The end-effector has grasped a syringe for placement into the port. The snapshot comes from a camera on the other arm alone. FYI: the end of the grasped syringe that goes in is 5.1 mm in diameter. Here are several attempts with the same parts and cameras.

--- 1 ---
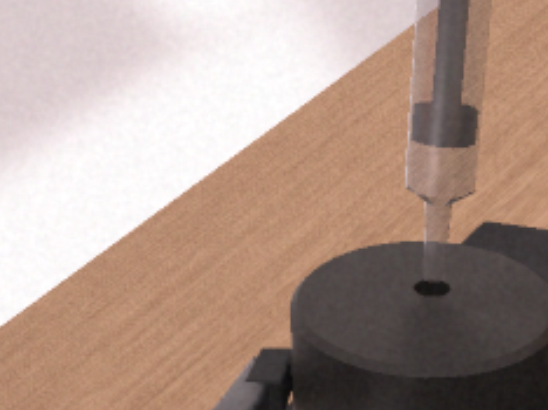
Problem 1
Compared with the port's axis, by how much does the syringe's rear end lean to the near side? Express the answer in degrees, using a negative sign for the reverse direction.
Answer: -3
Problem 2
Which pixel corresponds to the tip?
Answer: (432, 278)
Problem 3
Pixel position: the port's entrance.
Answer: (432, 287)
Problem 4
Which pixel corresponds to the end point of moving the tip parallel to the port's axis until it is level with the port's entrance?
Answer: (432, 293)

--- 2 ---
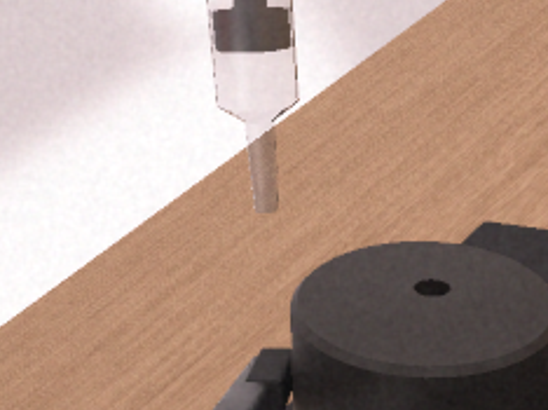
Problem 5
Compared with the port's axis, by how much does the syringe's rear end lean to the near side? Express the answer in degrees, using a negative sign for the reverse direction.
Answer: -2
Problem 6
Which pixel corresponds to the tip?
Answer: (266, 209)
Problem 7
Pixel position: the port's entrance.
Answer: (432, 287)
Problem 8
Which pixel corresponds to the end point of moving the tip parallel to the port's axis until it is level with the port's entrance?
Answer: (270, 322)

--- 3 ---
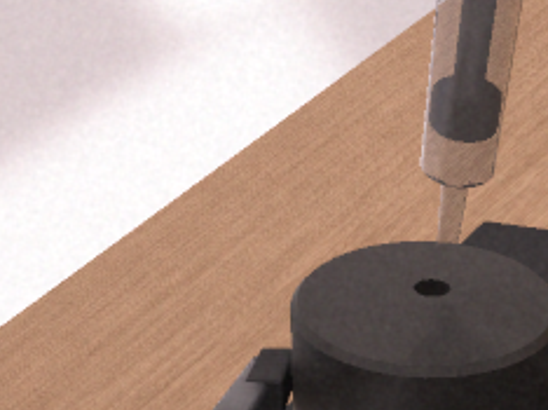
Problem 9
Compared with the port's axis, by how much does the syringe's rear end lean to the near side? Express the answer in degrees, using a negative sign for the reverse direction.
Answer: 18
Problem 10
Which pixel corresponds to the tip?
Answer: (447, 242)
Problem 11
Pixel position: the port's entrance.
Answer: (432, 287)
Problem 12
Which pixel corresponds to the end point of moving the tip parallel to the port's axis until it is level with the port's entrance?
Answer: (445, 291)

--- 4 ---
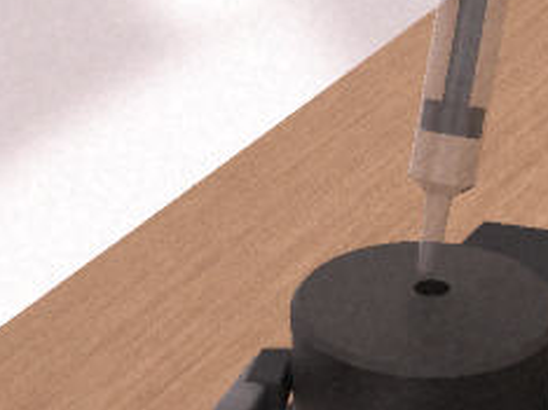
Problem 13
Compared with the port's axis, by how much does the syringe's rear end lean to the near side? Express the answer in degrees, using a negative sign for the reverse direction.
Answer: -14
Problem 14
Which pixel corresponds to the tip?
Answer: (425, 272)
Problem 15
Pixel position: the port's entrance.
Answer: (432, 287)
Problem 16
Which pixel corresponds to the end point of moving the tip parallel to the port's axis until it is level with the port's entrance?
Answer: (425, 288)

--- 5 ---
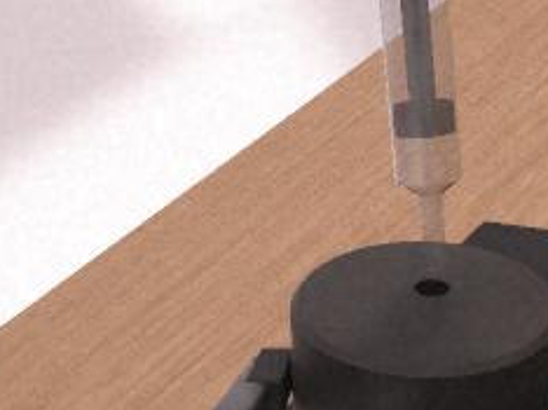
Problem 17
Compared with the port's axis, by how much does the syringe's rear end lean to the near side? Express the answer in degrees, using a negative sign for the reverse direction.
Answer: -7
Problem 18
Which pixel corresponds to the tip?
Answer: (436, 268)
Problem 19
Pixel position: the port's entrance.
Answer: (432, 287)
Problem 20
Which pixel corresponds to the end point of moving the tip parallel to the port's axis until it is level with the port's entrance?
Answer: (436, 279)

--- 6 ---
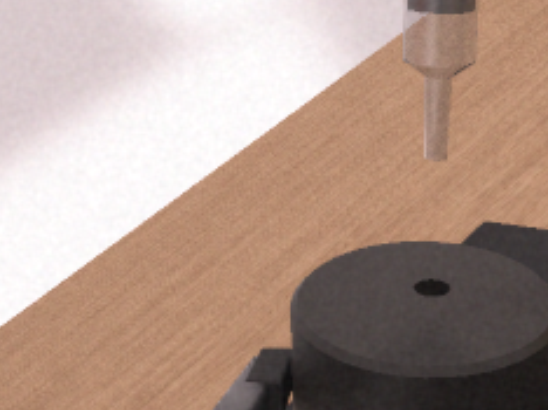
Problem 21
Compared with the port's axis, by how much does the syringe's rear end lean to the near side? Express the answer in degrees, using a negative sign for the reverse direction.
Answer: 0
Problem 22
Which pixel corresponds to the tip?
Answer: (436, 157)
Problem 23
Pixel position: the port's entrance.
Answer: (432, 287)
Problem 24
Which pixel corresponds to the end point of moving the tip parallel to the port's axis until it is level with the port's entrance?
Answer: (431, 287)
